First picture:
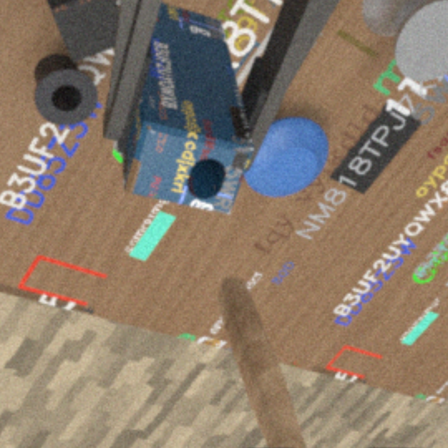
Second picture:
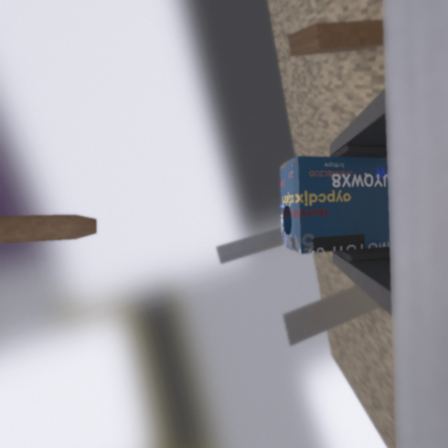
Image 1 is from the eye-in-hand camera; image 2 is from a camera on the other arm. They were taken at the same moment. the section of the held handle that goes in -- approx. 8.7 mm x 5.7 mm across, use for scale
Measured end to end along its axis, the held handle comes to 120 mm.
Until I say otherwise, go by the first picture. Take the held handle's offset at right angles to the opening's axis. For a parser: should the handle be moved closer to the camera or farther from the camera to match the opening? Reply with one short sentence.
It should be moved farther from the camera.
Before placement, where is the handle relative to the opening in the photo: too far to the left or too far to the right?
It's too far to the right.
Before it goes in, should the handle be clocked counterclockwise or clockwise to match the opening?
clockwise
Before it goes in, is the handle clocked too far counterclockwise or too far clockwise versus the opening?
counterclockwise
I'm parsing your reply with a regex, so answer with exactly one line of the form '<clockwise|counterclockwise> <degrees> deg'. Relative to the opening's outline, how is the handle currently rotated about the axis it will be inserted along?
counterclockwise 6 deg
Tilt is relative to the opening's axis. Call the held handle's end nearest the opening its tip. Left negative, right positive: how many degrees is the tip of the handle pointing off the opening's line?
-5°
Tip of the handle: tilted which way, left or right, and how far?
5° to the left
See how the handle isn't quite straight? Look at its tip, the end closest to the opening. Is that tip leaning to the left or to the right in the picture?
Left
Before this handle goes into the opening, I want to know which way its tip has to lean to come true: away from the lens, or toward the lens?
Toward the lens
